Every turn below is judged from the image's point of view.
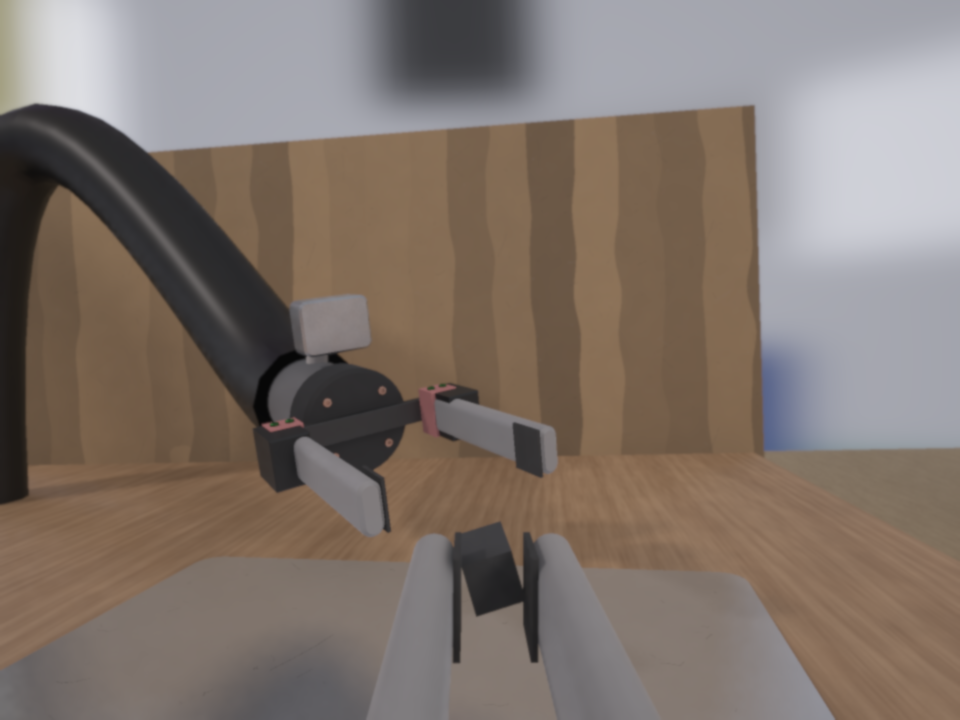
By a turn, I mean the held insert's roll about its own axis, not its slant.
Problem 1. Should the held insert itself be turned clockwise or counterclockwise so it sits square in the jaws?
clockwise
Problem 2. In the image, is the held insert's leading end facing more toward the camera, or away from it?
away
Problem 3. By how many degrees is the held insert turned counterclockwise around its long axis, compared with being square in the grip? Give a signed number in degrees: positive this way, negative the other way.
17
